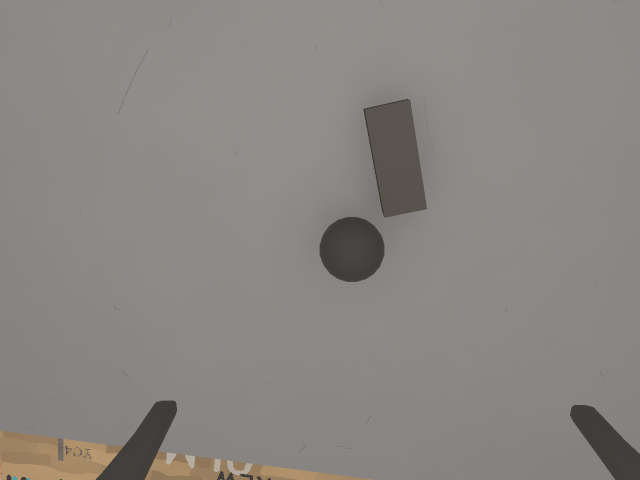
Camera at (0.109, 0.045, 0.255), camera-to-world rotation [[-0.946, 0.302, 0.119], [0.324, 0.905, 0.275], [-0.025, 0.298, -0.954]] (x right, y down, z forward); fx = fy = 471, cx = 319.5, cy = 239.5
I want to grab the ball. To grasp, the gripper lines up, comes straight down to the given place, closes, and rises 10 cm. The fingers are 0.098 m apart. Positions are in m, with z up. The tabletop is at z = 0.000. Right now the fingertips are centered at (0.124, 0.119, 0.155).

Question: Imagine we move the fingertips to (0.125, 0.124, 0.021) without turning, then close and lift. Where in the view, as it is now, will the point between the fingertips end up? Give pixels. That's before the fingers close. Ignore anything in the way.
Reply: (352, 252)

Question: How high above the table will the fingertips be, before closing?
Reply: 0.021 m

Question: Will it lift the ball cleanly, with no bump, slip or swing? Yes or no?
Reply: Yes

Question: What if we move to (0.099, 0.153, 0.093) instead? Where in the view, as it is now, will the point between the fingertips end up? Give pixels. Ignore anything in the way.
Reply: (444, 358)

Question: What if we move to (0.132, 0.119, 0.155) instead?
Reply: (342, 417)

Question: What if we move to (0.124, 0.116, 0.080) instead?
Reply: (354, 282)

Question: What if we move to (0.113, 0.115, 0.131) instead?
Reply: (395, 333)

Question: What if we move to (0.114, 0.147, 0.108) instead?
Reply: (411, 379)

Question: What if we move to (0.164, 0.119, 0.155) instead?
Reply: (223, 447)

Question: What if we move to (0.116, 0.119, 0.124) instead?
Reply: (386, 338)

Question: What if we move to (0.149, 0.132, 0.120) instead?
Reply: (302, 393)
